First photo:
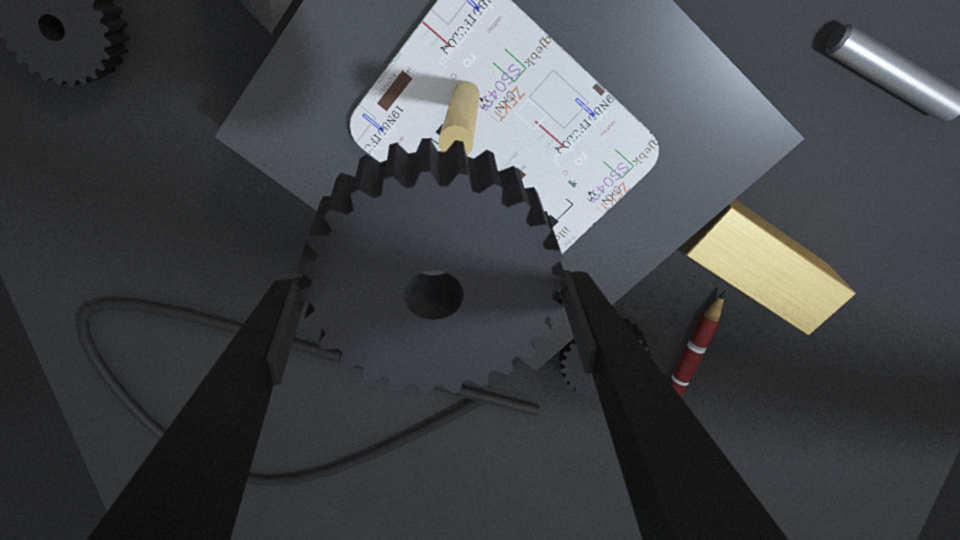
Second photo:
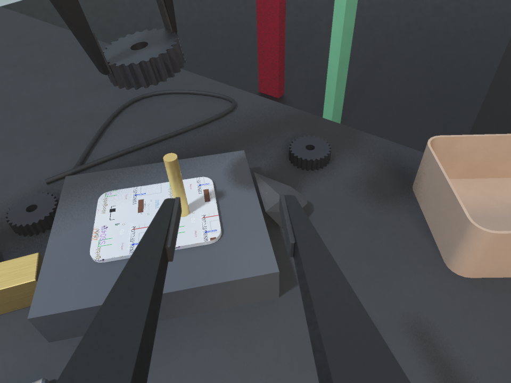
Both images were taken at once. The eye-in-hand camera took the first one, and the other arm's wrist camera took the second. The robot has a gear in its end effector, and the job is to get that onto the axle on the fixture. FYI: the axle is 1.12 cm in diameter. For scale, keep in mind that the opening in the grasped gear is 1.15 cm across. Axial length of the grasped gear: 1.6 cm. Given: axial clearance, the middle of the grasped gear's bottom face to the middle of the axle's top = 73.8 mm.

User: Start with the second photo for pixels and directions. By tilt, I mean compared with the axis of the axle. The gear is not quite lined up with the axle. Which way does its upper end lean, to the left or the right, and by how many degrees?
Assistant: To the left, 6.8°
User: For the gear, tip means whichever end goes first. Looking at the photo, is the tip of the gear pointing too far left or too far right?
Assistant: It's pointing too far right.
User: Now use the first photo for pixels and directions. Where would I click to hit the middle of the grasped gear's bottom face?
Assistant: (433, 252)
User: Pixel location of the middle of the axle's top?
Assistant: (455, 143)
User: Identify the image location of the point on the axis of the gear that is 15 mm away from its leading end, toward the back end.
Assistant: (433, 292)
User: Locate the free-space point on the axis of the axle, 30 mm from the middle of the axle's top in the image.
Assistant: (448, 176)
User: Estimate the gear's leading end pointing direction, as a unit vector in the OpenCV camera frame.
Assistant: [-0.06, -0.53, 0.84]
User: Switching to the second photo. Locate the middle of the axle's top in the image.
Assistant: (170, 157)
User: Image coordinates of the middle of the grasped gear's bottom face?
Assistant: (148, 69)
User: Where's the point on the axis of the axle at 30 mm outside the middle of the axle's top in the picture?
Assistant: (162, 125)
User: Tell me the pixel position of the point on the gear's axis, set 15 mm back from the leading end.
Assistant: (139, 47)
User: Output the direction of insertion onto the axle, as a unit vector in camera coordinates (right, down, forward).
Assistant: [0.04, 0.73, 0.69]
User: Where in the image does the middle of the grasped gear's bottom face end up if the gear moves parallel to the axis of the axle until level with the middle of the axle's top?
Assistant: (169, 156)
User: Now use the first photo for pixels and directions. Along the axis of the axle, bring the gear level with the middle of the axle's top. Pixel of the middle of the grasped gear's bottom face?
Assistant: (455, 145)
